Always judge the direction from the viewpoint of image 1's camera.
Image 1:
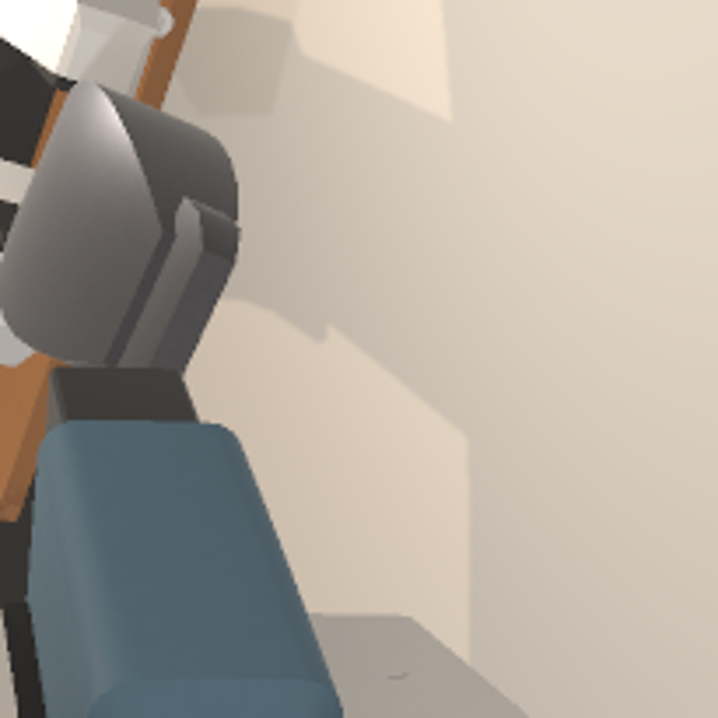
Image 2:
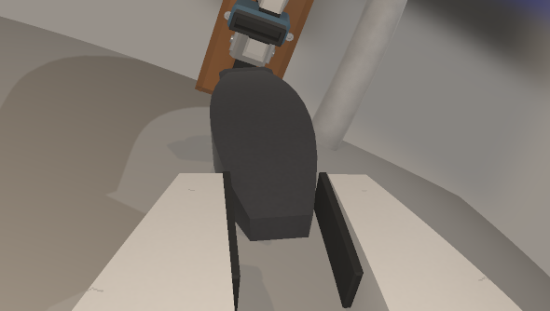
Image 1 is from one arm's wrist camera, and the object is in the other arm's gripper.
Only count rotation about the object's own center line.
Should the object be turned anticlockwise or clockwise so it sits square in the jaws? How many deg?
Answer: anticlockwise, 5 degrees
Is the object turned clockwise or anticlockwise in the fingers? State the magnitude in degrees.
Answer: clockwise, 5 degrees
